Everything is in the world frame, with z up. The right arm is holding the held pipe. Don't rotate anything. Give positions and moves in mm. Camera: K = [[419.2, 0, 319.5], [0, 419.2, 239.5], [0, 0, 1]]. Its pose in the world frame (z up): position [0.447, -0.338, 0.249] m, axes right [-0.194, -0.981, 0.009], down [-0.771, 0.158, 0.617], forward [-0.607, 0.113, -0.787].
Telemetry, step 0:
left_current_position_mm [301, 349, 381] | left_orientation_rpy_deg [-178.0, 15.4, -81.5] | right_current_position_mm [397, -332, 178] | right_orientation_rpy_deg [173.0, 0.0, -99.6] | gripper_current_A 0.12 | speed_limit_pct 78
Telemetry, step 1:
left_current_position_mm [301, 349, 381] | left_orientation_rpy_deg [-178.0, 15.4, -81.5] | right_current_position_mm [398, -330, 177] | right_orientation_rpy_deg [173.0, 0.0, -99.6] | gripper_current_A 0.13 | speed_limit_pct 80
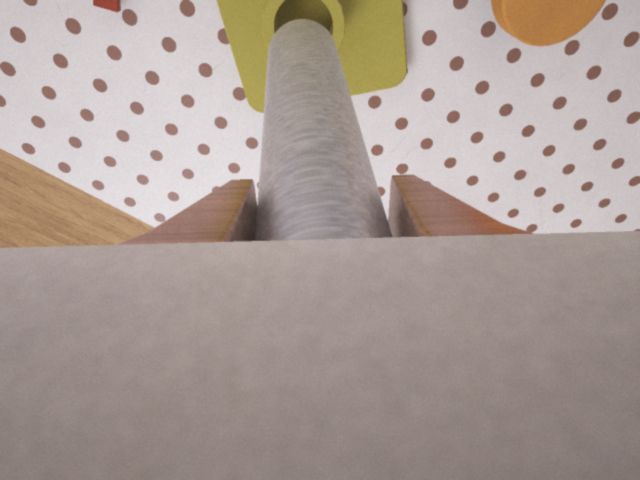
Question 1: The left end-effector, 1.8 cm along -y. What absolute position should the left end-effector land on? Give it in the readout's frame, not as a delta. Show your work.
Now at [301, 349, 381]
Move by [0, -18, 0]
x: 301 + 0 = 301
y: 349 - 18 = 331
z: 381 + 0 = 381
Answer: [301, 331, 381]

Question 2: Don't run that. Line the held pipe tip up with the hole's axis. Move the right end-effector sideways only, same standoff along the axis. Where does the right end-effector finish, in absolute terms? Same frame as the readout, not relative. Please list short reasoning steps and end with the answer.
Now at [398, -330, 177]
Move by [1, 1, 0]
x: 398 + 1 = 399
y: -330 + 1 = -329
z: 177 + 0 = 177
Answer: [399, -329, 177]

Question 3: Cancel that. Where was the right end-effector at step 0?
[397, -332, 178]
